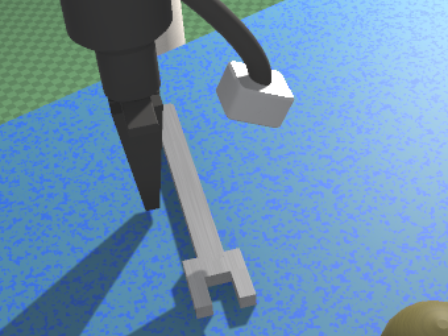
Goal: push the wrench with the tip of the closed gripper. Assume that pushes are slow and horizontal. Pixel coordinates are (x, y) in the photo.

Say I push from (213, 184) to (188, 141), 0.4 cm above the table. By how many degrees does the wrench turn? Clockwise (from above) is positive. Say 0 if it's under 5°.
0
